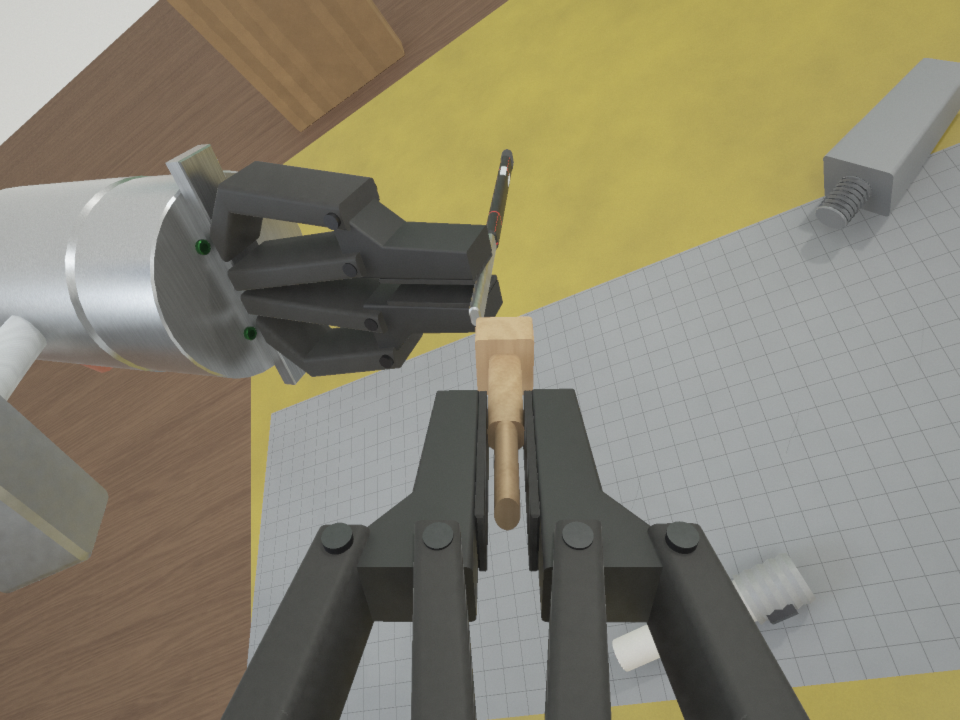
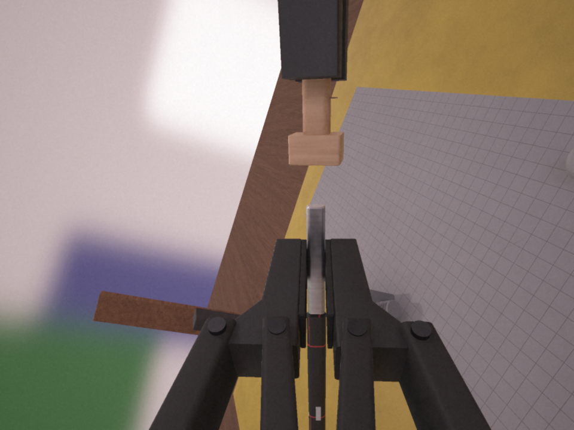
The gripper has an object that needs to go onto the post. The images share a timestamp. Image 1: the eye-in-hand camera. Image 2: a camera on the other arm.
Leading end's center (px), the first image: [504, 344]
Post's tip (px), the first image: [475, 317]
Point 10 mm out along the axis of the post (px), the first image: [470, 340]
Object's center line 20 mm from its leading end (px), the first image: [505, 400]
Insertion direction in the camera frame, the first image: [0.11, -0.63, 0.77]
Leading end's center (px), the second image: [317, 162]
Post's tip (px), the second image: [315, 205]
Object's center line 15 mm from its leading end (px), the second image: [316, 114]
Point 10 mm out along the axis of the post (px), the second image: [315, 175]
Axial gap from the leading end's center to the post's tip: 12.1 mm
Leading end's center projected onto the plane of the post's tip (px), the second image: [317, 196]
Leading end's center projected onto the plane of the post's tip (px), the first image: [508, 316]
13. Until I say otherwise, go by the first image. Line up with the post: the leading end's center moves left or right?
Left
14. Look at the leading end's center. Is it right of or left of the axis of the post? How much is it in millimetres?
8.2 mm right
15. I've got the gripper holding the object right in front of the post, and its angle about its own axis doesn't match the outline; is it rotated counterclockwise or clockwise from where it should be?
It's rotated 9° clockwise from where it should be.
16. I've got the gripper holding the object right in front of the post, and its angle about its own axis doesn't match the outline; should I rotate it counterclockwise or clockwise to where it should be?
Rotate it 9° counterclockwise.
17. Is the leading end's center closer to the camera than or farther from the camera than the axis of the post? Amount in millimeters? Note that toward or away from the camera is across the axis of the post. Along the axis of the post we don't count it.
2.2 mm closer
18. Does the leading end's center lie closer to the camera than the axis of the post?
Yes
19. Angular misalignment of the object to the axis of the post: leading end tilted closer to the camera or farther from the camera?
Farther
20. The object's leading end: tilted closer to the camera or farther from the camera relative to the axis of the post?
Farther
